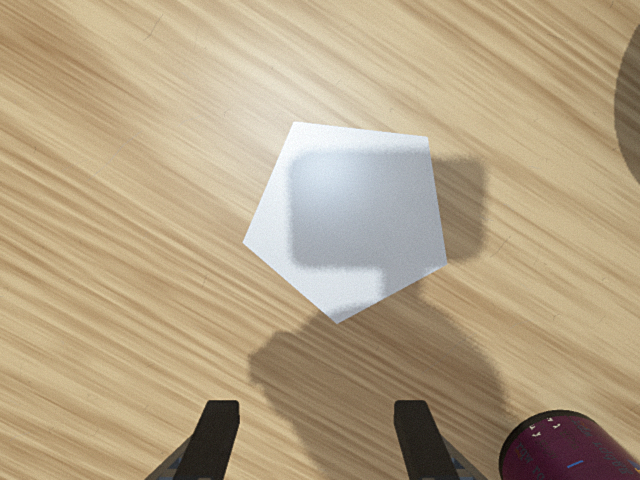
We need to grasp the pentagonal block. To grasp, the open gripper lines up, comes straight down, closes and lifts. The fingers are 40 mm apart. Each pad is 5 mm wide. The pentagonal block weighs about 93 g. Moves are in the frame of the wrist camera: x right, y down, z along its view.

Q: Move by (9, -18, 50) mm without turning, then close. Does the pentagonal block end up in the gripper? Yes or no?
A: No
